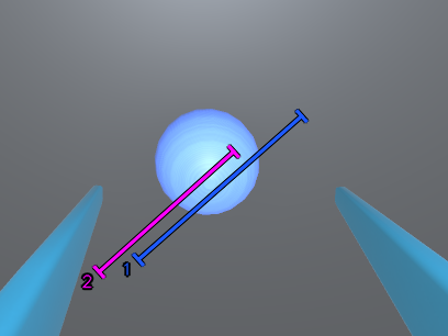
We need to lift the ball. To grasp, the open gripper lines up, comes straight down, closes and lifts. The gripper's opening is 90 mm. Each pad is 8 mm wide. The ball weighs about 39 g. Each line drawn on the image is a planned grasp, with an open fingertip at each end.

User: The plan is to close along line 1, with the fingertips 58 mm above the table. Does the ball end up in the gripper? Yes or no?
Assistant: No
